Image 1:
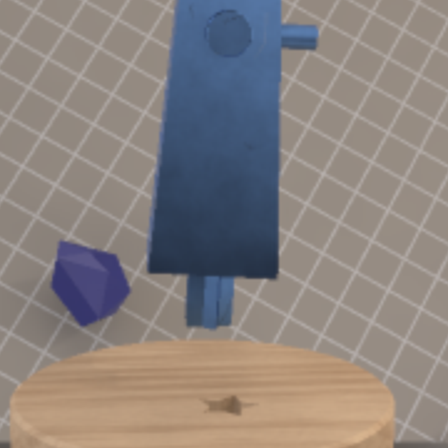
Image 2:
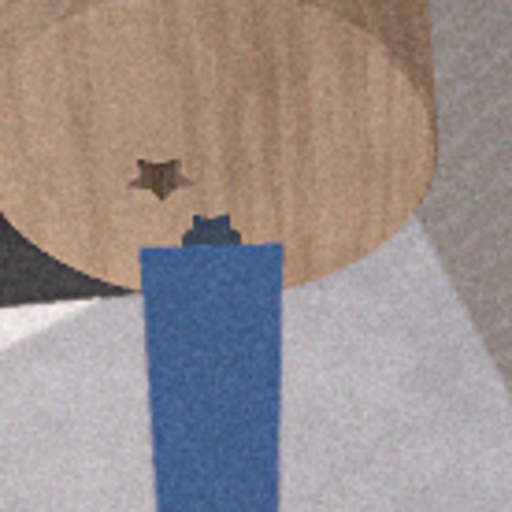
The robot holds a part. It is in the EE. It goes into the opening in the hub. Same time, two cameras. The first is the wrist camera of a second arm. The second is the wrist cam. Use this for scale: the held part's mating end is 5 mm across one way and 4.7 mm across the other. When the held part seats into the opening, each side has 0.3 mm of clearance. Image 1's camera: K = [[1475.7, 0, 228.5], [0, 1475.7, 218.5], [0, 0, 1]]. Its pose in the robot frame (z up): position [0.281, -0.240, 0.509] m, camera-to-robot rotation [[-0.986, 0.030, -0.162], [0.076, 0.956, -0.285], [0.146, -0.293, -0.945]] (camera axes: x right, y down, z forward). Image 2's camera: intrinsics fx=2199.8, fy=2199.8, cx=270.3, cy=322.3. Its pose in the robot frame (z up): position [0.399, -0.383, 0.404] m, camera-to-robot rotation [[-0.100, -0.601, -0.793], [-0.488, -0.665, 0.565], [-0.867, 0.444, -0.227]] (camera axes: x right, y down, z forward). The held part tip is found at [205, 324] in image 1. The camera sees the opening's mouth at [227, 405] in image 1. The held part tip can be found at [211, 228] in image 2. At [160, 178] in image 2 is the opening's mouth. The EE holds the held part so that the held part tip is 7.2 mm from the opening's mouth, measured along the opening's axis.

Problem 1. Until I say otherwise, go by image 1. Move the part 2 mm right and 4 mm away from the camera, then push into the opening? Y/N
No. That move goes the wrong way. Swing the part's back end 4° left, pivoting on its tip. Shift the part 2 mm right and 4 mm towards the camera. Then push it straight in.
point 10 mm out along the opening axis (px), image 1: [227, 309]
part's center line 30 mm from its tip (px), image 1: [225, 28]
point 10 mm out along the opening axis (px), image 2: [158, 269]
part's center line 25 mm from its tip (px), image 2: [217, 491]
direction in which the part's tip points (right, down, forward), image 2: [-0.03, -0.83, 0.55]
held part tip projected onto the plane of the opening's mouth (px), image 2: [212, 162]
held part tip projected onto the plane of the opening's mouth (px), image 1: [205, 391]
